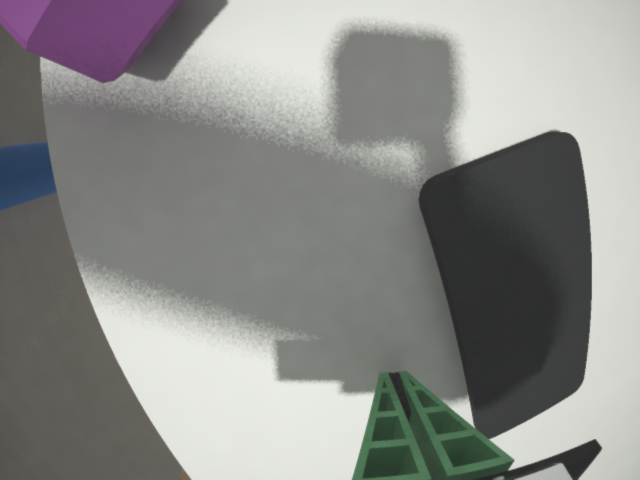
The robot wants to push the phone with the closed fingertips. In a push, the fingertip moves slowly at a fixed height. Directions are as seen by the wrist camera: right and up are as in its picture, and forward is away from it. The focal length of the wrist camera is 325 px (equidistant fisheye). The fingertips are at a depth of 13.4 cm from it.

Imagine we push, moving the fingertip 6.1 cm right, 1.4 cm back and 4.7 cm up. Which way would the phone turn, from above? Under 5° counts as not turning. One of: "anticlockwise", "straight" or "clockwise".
clockwise
